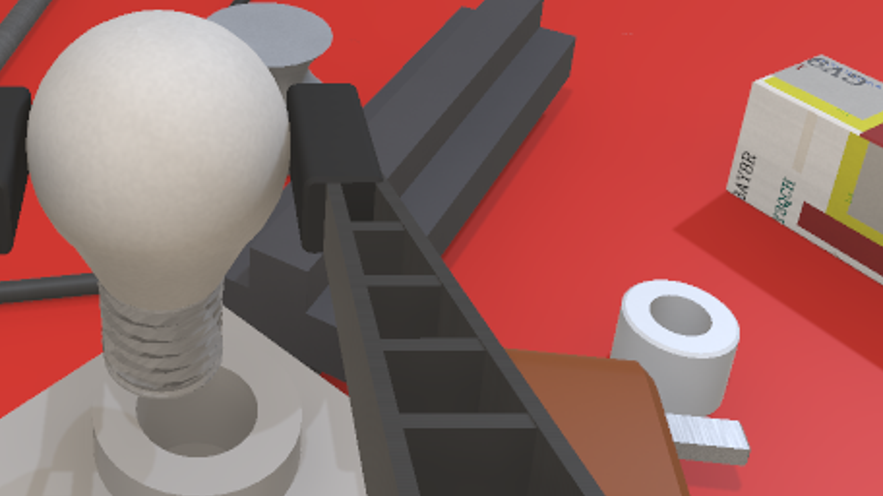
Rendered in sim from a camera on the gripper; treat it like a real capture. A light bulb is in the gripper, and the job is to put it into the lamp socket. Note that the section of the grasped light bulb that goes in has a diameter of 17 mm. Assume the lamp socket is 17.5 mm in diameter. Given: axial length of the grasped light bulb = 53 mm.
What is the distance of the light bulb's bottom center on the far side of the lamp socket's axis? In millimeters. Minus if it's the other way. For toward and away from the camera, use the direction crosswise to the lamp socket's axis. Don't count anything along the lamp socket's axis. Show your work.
Bottom at (162, 354), lamp socket at (196, 407)
Gap along the axis ≈ 10.7 mm
Pushed straight in, it lands at (163, 410)
Its miss has a component of 2.4 px closer to the camera
Scale that way ≈ 5.45 px/mm
Offset = 2.4 / 5.45 = 0.4 mm
Final answer: -0.4
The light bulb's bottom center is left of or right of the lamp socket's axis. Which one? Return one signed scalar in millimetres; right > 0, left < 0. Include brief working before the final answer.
Bottom at (162, 354), lamp socket at (196, 407)
Gap along the axis ≈ 10.7 mm
Pushed straight in, it lands at (163, 410)
Its miss has a component of 33.4 px left
Scale that way ≈ 6.97 px/mm
Offset = 33.4 / 6.97 = 4.8 mm
Final answer: -4.8
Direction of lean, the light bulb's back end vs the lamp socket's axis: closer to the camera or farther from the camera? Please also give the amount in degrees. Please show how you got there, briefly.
If it were straight, the light bulb would be seen about 45° from end-on
It's seen about 42° from end-on
Its back end leans 45 - 42 = 3° closer to the camera, so its bottom points farther from the camera
Final answer: 3° closer
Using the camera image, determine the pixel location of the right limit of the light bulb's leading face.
(217, 353)
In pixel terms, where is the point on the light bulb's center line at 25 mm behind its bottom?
(160, 215)
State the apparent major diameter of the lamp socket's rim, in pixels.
122
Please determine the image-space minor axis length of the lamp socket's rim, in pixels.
95
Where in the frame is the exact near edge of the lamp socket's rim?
(198, 457)
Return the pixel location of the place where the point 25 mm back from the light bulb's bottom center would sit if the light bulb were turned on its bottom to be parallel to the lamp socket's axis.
(159, 209)
